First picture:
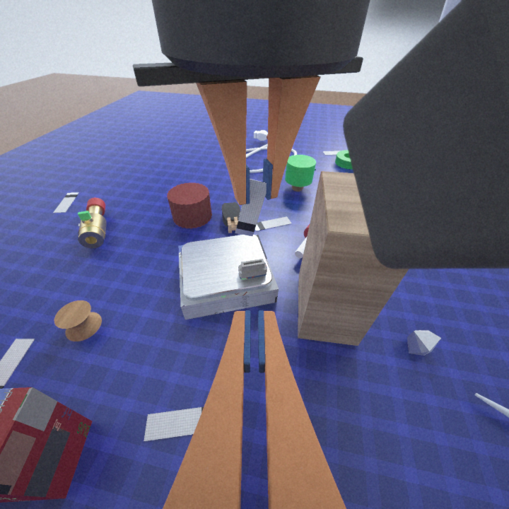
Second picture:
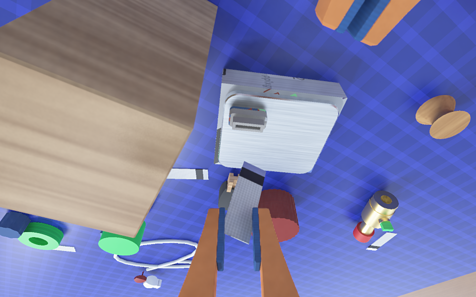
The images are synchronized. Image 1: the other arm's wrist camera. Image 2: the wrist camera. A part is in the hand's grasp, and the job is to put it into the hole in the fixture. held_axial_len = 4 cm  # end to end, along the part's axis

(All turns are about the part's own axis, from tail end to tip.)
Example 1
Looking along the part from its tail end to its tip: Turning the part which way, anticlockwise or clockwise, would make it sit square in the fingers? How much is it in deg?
22° anticlockwise

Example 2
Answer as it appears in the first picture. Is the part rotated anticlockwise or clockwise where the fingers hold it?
clockwise

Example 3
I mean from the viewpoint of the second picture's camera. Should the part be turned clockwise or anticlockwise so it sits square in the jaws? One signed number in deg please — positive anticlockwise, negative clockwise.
+22
